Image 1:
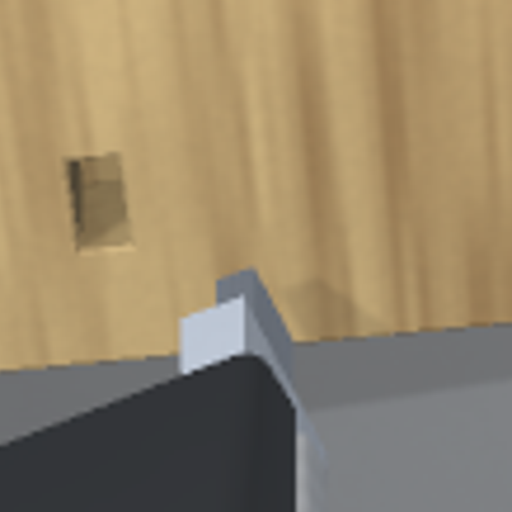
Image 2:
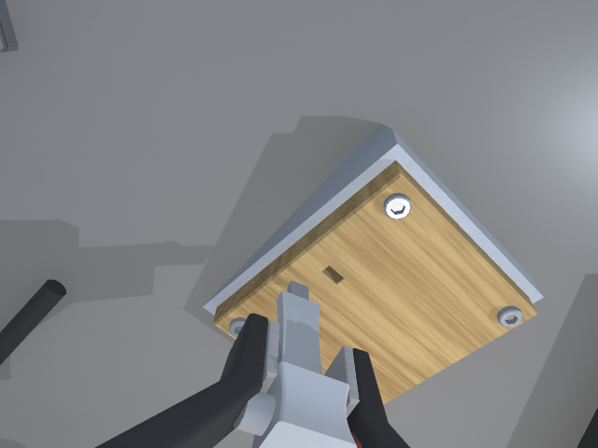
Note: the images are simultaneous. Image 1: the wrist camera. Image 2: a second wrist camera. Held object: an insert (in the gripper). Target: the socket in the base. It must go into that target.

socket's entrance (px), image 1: (99, 205)
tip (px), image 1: (254, 307)
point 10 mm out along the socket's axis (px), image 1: (95, 332)
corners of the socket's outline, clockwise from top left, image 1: (66, 163), (119, 157), (131, 247), (80, 252)
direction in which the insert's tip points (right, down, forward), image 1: [0.00, -0.49, 0.87]
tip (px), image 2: (298, 286)
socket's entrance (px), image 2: (332, 275)
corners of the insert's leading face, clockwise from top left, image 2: (291, 279), (308, 286), (304, 292), (287, 285)
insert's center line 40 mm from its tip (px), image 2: (299, 424)
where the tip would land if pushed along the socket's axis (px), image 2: (298, 279)
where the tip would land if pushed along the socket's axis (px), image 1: (252, 274)

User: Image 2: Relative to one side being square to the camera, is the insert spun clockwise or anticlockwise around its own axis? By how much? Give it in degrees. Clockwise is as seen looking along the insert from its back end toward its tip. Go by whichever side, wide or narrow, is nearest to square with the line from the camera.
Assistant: clockwise, 27°

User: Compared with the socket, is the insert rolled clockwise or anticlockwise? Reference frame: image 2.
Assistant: anticlockwise

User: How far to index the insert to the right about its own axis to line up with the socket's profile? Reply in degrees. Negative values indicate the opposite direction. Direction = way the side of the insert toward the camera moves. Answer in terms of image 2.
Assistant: 18

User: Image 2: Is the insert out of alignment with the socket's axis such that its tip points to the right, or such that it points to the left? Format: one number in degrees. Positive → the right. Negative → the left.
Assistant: -2

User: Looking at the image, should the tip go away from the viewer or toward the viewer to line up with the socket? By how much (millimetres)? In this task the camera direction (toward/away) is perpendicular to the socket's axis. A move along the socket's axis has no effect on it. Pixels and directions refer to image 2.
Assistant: toward, 1.3 mm

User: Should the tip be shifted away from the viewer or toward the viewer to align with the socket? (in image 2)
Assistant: toward

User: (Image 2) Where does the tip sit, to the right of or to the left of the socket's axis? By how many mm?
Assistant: left, 8.6 mm

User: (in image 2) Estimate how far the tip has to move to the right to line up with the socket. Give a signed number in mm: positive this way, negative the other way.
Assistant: 8.6

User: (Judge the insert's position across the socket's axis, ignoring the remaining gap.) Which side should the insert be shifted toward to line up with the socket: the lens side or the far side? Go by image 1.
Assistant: the lens side

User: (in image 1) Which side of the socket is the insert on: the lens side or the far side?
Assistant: the far side
